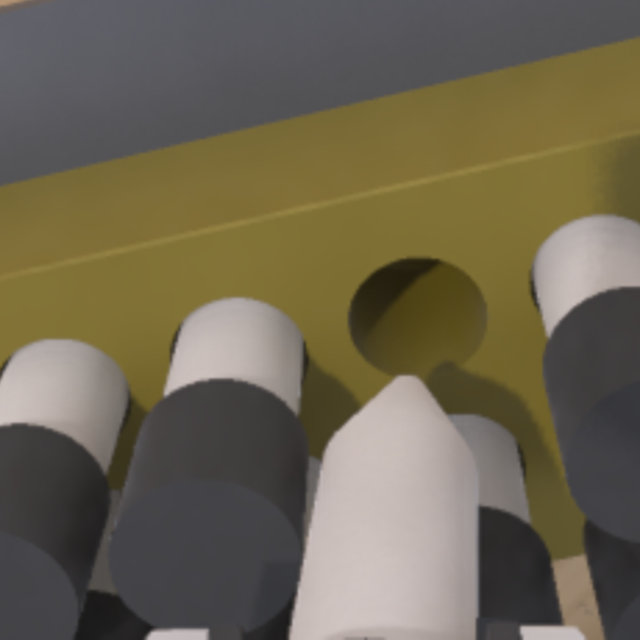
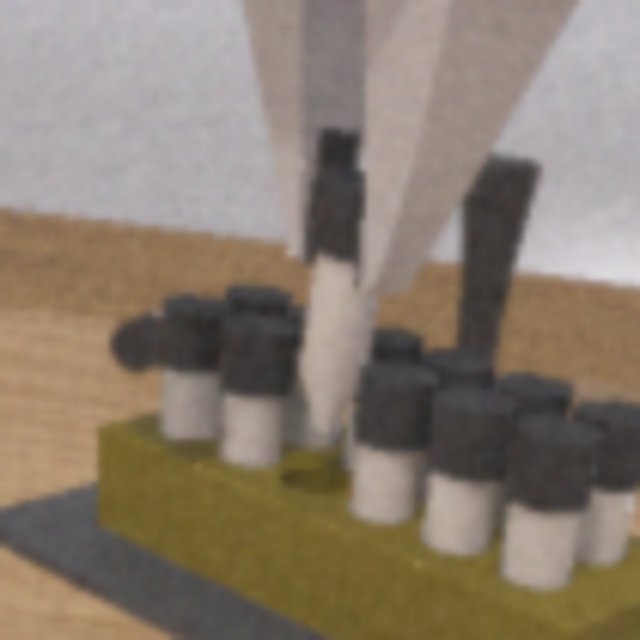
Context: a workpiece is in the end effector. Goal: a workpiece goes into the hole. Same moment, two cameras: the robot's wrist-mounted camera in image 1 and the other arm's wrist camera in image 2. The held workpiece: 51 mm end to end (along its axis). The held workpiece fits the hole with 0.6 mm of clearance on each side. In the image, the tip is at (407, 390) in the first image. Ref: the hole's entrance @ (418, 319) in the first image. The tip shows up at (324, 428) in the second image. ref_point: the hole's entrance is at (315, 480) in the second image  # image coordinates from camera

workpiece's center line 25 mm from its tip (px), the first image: (387, 592)
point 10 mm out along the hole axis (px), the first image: (422, 376)
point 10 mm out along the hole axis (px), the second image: (319, 435)
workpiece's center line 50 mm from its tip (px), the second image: (362, 186)
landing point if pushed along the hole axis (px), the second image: (318, 483)
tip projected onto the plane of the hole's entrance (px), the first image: (403, 319)
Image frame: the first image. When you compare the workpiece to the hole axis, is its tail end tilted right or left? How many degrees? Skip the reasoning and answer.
left, 5°
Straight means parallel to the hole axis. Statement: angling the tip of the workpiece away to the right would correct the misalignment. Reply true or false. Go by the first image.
false
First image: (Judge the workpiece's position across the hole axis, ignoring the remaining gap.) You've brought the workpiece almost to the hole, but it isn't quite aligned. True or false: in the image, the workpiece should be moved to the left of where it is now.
False
